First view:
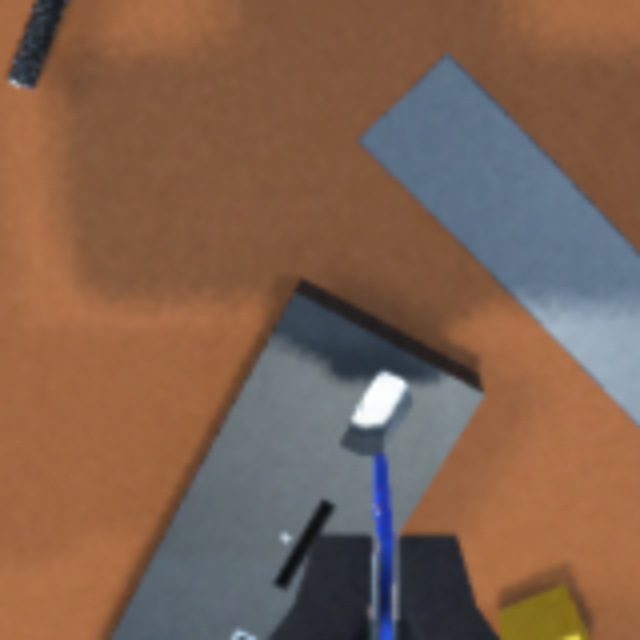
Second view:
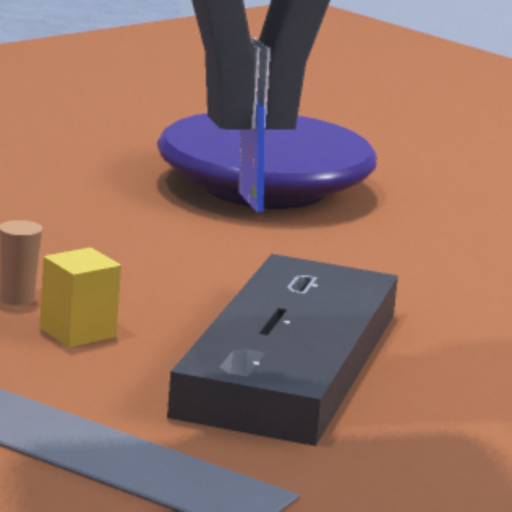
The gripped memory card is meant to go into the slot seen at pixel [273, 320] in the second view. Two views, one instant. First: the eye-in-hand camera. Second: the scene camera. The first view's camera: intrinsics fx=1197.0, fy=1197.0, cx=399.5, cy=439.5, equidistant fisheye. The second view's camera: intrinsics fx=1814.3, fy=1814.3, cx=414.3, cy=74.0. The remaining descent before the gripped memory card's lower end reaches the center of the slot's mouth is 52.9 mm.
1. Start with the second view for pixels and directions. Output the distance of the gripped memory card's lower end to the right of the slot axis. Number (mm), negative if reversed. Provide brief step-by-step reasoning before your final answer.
Leading end at (251, 202), slot at (273, 320)
Gap along the axis ≈ 52.9 mm
Pushed straight in, it lands at (237, 361)
Its miss has a component of 32.1 px to the left
Scale that way ≈ 3.1 px/mm
Offset = 32.1 / 3.1 = 10.4 mm
Final answer: -10.4
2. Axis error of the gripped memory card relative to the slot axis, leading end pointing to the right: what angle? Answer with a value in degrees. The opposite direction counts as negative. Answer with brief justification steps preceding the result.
Leading end at (251, 202)
20 mm back along its center line: (251, 138)
If it were straight, that would be at (256, 140)
The difference has a component of 4.8 px to the left
At about 3.3 px/mm, that's 4.8 / 3.3 = 1.5 mm
Its tail end leans asin(1.5 / 20) = 4° that way, so its leading end points to the right
Final answer: 4
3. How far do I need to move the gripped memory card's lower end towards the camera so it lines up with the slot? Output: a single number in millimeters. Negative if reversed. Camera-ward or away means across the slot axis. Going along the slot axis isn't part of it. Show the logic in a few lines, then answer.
The second view: leading end at (251, 202), slot at (273, 320)
The first view: leading end at (380, 511), slot at (303, 546)
Let g be the gap along the axis, d the offset away from the second view's camera, and s the offset to the right in the second view
s ≈ -10.4 mm
In the second view it looks 35.2 mm out along the axis: 0.92 g + 0.38 d = 35.2
In the first view it looks -8.7 mm out along the axis: 0.43 g + 0.9 d - 0.06 s = -8.7
Solving: g = 53.0 mm, d = -35.7 mm
Final answer: -35.7
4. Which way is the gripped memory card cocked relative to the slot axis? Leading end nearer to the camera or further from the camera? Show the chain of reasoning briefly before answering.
If it were straight, the gripped memory card would be seen about 71° from end-on
It's seen about 75° from end-on
Its tail end leans 75 - 71 = 4° further from the camera, so its leading end points nearer to the camera
Final answer: Nearer
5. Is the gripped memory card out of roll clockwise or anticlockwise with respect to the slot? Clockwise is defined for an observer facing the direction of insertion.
Anticlockwise
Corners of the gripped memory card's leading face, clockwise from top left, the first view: (374, 452), (386, 452), (386, 567), (375, 567)
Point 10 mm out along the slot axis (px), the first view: (300, 564)
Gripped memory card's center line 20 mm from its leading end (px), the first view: (384, 568)
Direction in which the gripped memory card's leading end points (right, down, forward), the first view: [-0.05, -0.42, 0.90]
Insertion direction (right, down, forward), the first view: [0.00, -0.34, 0.94]
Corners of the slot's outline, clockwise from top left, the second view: (278, 306), (287, 308), (267, 334), (258, 333)
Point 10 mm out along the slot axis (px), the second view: (275, 292)
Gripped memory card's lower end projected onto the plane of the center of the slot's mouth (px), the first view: (385, 417)
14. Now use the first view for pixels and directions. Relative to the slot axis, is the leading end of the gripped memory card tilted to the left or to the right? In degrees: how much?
4° left
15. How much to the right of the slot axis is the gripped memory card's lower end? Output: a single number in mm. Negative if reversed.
14.8
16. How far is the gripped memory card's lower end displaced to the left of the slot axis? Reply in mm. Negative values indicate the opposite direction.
-14.8
